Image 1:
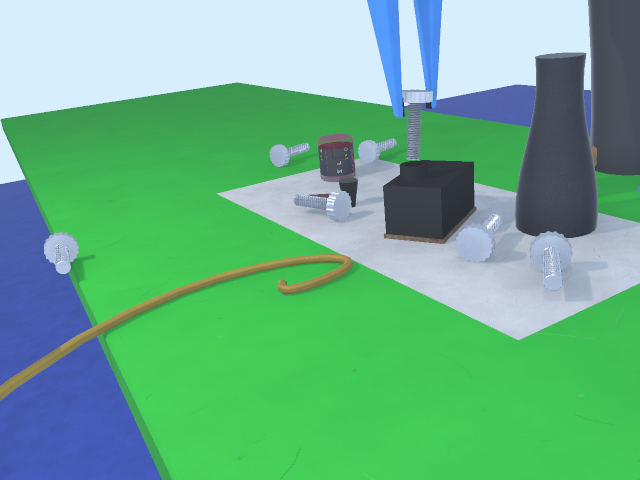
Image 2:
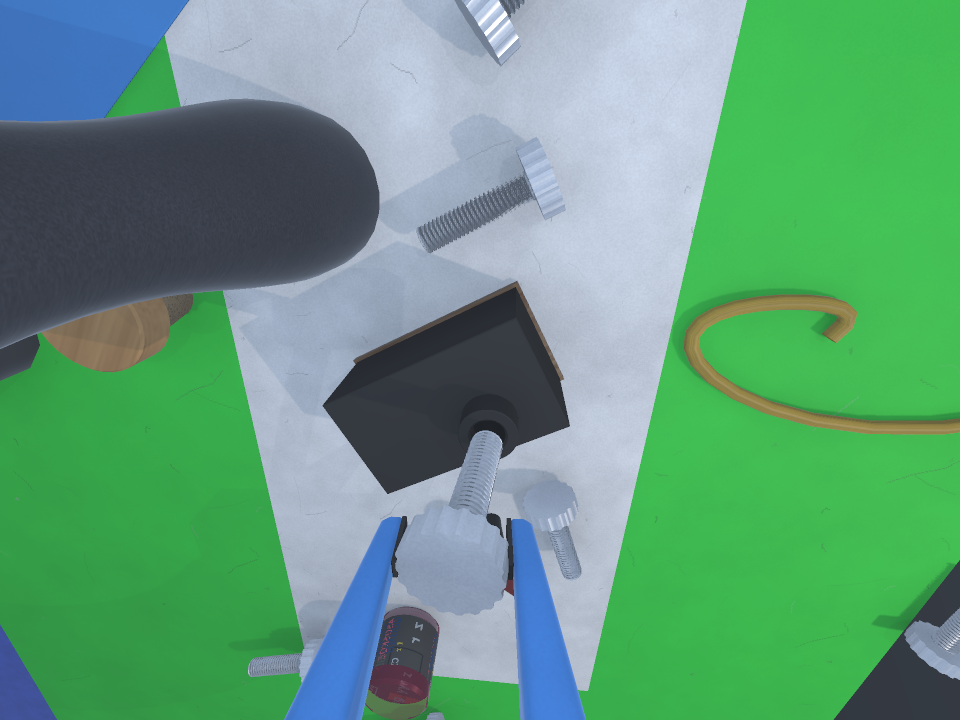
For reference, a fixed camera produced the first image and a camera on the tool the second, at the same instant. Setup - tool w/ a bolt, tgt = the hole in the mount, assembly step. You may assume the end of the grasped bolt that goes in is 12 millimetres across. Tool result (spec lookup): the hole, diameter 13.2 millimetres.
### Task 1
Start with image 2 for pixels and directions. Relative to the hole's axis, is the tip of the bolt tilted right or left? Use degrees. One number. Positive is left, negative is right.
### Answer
-6
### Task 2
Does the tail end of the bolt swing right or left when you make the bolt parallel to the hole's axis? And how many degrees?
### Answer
Right, 6 deg
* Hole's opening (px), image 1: (413, 163)
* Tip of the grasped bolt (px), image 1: (412, 158)
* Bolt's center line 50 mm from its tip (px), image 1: (415, 99)
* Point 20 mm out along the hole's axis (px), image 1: (411, 140)
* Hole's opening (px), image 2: (487, 436)
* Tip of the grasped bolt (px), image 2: (487, 443)
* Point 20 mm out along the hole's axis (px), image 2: (484, 470)
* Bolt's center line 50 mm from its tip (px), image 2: (455, 553)
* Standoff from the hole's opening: 4.4 mm
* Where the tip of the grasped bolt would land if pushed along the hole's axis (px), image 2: (487, 436)
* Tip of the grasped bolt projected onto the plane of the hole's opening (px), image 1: (413, 164)
